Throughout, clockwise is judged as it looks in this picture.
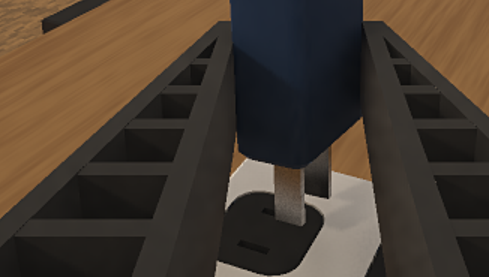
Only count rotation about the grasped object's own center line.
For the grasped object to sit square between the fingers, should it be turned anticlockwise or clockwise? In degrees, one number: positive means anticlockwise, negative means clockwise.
+28
